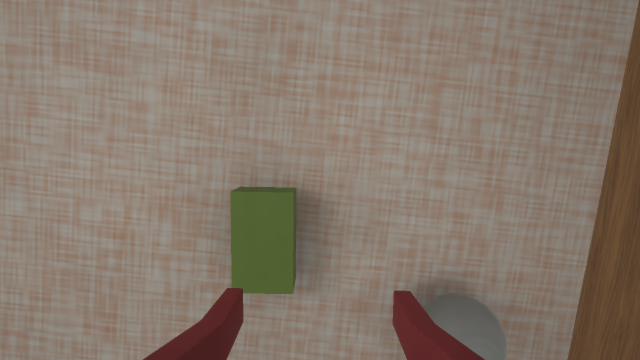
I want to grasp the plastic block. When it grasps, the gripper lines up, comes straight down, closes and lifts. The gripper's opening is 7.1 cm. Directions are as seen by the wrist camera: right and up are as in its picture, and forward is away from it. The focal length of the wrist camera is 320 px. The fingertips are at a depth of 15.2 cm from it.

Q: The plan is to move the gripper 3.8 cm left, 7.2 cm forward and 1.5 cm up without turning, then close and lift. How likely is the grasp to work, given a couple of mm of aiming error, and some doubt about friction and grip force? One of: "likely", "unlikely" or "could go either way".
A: likely

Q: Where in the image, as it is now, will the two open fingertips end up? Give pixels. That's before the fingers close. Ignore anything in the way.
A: (213, 244) and (315, 245)

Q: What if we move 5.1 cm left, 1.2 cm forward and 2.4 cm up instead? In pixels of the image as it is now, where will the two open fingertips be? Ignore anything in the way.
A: (148, 249) and (287, 251)

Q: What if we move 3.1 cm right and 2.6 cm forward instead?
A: (310, 286) and (438, 288)

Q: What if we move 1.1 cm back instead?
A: (237, 315) and (399, 318)

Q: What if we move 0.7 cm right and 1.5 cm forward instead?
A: (263, 294) and (399, 296)

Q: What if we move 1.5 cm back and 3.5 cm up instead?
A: (235, 236) and (400, 239)
